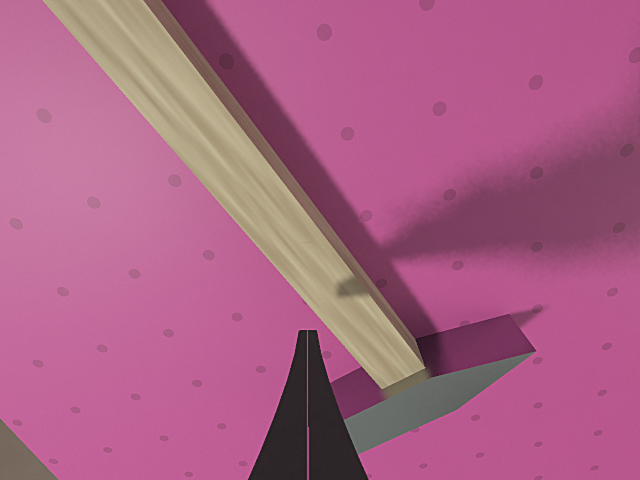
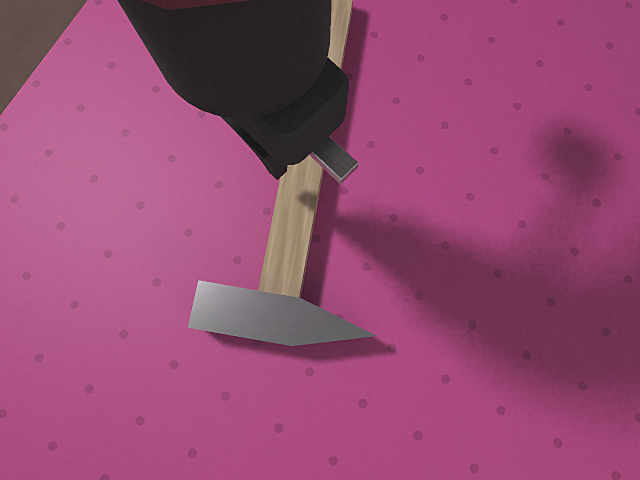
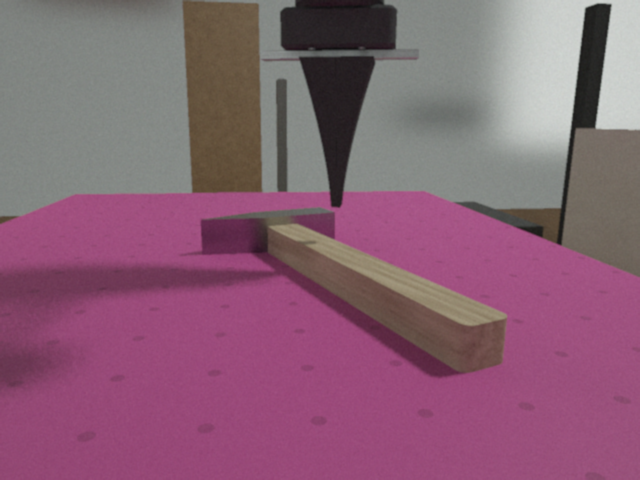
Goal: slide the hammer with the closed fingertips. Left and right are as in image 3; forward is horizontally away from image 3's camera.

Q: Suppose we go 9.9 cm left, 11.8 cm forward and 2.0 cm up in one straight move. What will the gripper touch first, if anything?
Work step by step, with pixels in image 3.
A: Path of the gripper's tip: (336, 206) to (231, 166)
Height above the table: 5.0 cm to 7.0 cm
Nothing is in the way.
Answer: Nothing
